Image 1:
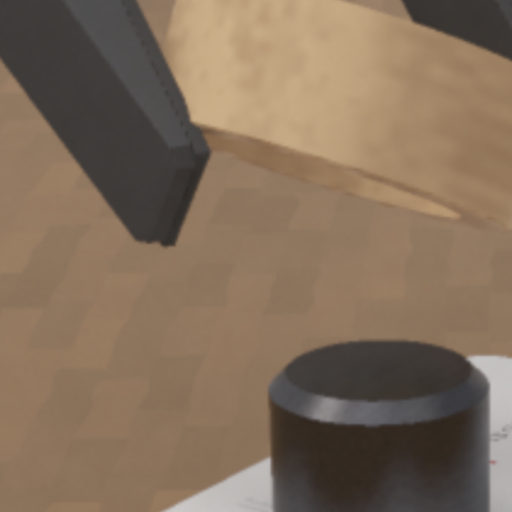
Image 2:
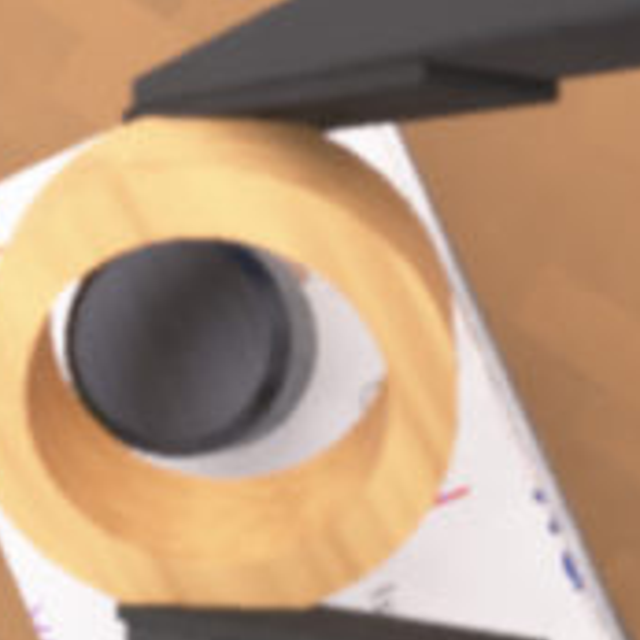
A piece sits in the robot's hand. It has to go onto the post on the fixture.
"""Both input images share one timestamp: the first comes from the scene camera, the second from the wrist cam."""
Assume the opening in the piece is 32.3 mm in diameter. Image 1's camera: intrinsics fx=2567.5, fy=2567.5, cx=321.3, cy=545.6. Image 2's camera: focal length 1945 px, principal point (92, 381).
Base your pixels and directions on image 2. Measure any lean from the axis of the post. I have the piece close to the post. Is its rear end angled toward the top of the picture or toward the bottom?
Bottom

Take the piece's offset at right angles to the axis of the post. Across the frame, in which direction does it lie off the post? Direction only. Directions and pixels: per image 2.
right

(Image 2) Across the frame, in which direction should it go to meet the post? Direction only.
left

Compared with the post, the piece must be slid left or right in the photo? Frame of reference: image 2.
Left

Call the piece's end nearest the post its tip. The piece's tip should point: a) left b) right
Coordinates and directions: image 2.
b

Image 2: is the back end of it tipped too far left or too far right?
right

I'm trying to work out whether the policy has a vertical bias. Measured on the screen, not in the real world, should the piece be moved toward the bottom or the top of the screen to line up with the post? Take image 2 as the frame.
Bottom

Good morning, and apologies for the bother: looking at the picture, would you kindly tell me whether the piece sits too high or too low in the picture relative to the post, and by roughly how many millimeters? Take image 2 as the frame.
Too high, by 0.7 mm

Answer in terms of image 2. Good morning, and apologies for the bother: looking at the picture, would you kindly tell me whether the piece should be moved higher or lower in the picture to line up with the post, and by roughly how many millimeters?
Lower, by 0.7 mm
